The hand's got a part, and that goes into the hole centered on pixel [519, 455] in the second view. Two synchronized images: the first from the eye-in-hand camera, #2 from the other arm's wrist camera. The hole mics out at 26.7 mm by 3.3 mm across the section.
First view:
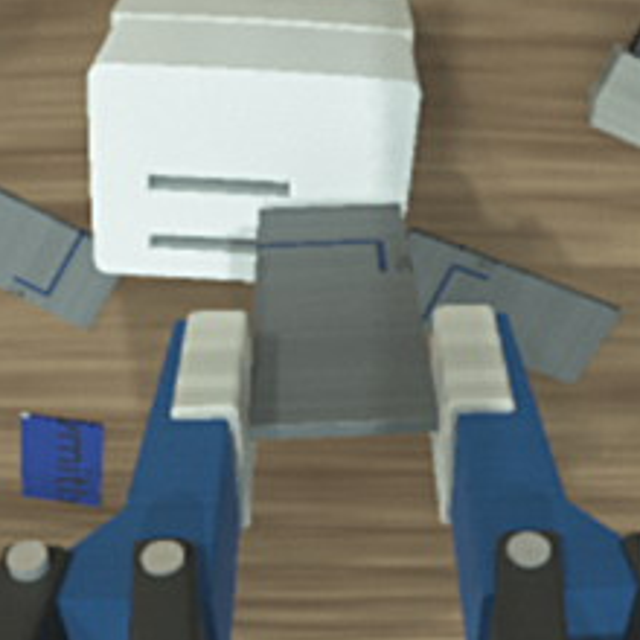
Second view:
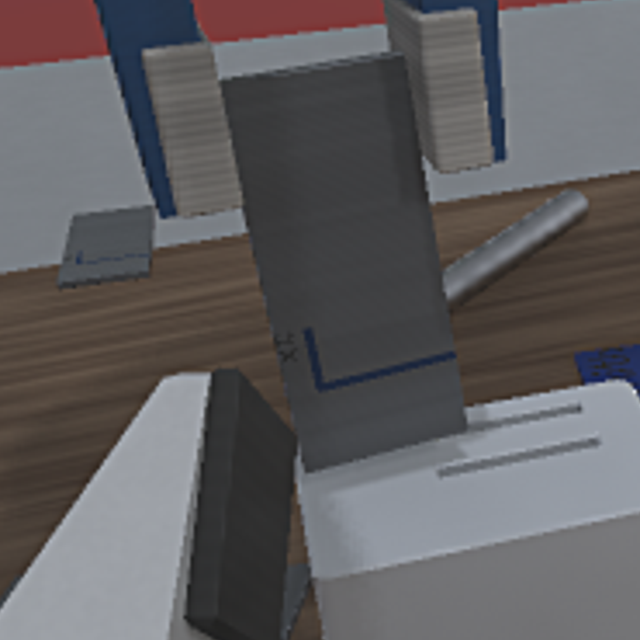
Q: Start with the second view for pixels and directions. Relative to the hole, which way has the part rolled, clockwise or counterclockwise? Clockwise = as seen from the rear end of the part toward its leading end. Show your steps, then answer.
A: Across its leading end, its midline runs from [304, 471] to [466, 427]
Matched to the hole, that would run from [303, 467] to [468, 431]
So it's rolled about 6° counterclockwise
So: counterclockwise
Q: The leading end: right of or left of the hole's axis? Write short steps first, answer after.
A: Leading end at [387, 449], hole at [519, 455]
Gap along the axis ≈ 5.4 mm
Pushed straight in, it lands at [392, 478]
Its miss has a component of 129.2 px left
Scale that way ≈ 6.32 px/mm
Offset = 129.2 / 6.32 = 20.4 mm
So: left
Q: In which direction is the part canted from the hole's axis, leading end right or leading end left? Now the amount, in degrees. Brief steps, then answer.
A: Leading end at [387, 449]
50 mm back along its center line: [325, 144]
If it were straight, that would be at [336, 142]
The difference has a component of 10.8 px left
At about 7.3 px/mm, that's 10.8 / 7.3 = 1.5 mm
Its rear end leans asin(1.5 / 50) = 2° that way, so its leading end points right
So: 2° right
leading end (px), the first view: [329, 210]
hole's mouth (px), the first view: [219, 186]
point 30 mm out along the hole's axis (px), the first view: [203, 272]
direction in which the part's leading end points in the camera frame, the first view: [-0.04, -0.62, 0.78]
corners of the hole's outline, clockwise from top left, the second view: [436, 466], [596, 435], [601, 444], [439, 476]
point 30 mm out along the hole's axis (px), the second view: [499, 286]
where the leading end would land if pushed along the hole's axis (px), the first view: [329, 196]
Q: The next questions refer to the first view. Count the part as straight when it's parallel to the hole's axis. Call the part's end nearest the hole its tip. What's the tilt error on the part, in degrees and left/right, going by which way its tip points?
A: 2° left
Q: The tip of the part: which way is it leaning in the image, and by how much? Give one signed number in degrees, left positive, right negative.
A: 2°
